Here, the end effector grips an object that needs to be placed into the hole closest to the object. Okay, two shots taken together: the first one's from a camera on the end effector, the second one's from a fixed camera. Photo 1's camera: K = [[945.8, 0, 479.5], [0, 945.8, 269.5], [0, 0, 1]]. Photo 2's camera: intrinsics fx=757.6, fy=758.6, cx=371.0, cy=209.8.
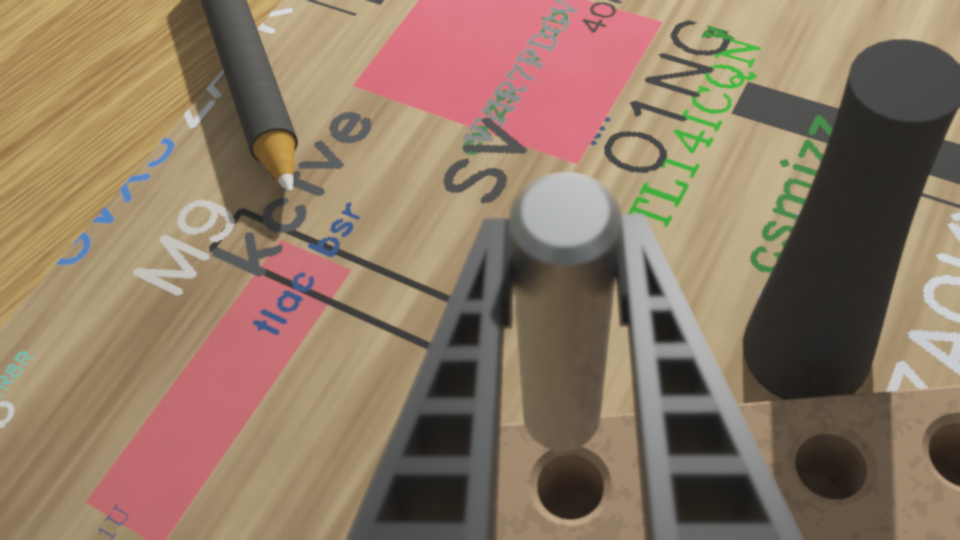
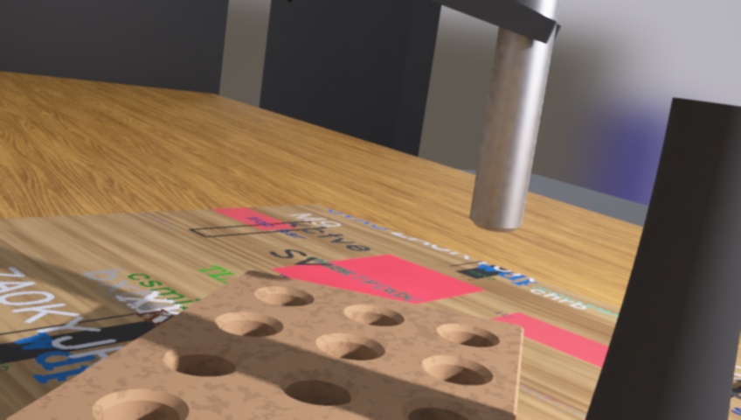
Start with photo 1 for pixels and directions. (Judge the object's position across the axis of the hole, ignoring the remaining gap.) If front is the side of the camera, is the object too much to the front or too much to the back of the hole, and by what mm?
Too much to the back, 2.3 mm.
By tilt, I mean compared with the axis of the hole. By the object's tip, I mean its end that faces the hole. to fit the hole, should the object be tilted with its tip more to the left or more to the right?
right
